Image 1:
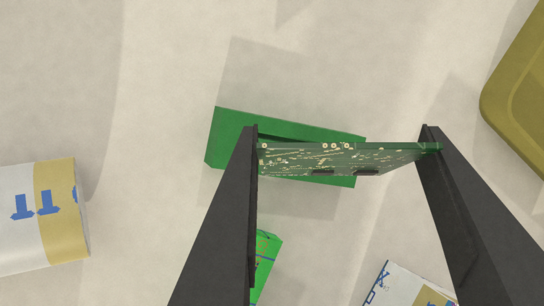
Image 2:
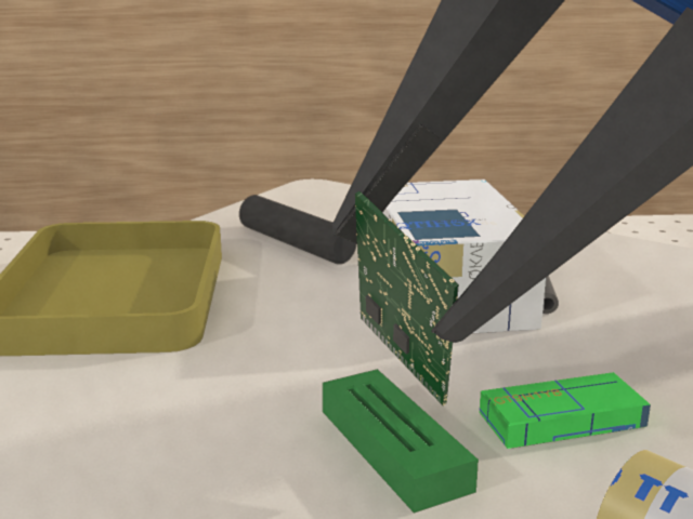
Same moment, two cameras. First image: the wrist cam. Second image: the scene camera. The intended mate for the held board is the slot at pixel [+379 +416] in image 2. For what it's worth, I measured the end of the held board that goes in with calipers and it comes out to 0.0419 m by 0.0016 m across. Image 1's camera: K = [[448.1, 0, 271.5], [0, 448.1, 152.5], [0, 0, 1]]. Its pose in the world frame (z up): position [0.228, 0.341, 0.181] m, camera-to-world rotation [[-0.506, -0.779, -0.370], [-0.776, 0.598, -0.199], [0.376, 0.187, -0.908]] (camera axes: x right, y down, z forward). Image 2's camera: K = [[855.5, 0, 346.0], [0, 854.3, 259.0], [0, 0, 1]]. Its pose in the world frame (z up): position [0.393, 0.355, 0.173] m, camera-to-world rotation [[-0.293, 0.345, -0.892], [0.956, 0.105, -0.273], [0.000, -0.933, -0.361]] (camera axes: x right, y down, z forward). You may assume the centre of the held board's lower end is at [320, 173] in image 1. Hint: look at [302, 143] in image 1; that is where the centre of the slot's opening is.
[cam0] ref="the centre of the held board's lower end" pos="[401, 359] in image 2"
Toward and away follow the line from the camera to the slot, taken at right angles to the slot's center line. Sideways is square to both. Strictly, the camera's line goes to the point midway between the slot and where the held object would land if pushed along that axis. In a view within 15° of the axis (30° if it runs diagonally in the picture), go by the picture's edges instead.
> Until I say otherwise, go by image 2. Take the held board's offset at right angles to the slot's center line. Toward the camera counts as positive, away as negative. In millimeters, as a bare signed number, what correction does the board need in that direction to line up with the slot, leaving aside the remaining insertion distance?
3.8
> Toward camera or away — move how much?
3.8 mm toward the camera.
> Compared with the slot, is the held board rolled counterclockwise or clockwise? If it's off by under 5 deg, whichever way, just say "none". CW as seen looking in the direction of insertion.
Counterclockwise
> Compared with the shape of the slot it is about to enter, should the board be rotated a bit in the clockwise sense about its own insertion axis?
Yes
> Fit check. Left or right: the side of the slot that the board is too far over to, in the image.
Right
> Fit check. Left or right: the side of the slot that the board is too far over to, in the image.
Right
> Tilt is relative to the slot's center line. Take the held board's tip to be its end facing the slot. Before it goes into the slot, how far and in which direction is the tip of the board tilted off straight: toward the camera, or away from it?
30° away from the camera
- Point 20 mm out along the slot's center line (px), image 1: [327, 153]
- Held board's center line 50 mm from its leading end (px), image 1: [342, 152]
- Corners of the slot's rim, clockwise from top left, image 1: [253, 131], [347, 149], [346, 154], [252, 137]
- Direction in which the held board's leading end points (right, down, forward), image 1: [0.00, 0.15, 0.99]
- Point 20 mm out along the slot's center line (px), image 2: [380, 361]
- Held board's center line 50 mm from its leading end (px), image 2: [403, 261]
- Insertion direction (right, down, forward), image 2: [0.00, 0.93, 0.36]
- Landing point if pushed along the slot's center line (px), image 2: [400, 411]
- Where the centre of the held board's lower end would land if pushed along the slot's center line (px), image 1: [297, 162]
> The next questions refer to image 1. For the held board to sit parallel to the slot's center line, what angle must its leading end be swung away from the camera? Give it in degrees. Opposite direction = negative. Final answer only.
-28
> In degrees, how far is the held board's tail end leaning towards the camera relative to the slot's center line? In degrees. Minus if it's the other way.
28
